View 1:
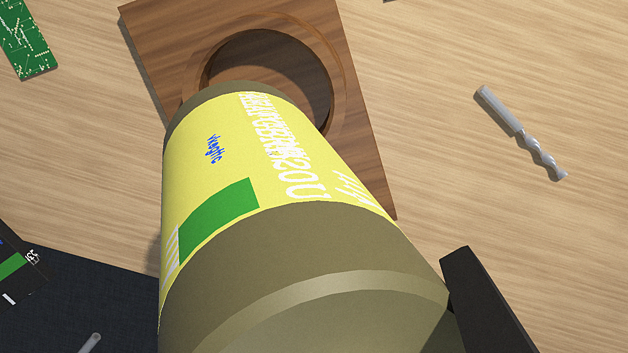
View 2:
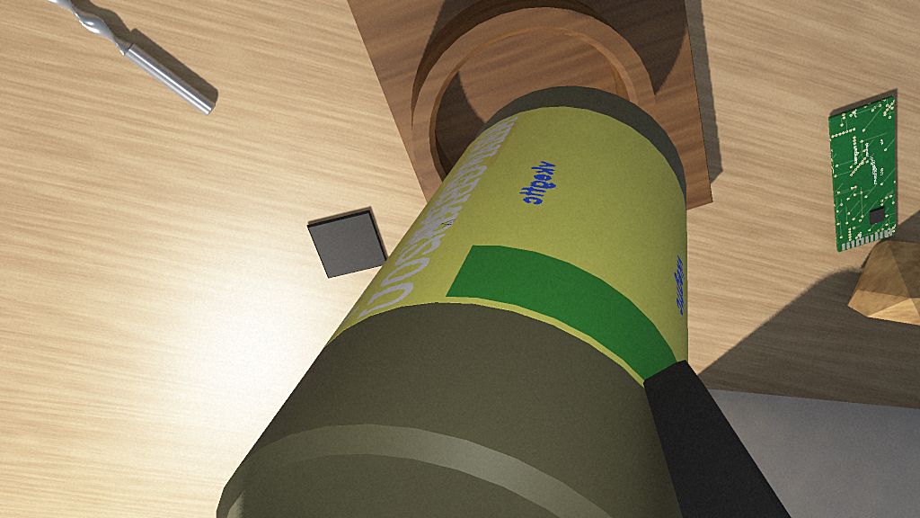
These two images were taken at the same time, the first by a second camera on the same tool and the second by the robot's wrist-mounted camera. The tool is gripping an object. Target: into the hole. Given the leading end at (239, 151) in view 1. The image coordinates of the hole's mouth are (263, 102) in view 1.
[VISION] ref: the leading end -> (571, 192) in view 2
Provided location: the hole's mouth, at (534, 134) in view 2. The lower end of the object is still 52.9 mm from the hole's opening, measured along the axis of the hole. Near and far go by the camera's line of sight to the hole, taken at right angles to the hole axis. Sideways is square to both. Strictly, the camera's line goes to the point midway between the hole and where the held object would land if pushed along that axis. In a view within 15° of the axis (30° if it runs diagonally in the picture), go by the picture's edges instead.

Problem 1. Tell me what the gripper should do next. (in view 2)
Tilt the object's tail end 16.7° right and 10.0° farther from the camera, pivoting on its leading end. Move the object 2.9 mm left and 4.6 mm farther from the camera. Then guide it straight in.
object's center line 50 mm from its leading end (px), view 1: (262, 213)
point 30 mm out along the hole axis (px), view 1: (251, 120)
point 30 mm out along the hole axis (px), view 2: (550, 173)
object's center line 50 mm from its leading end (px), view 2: (537, 295)
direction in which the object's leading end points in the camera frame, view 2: [0.27, -0.49, 0.83]
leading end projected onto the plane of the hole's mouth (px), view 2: (537, 118)
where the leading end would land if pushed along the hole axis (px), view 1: (262, 113)
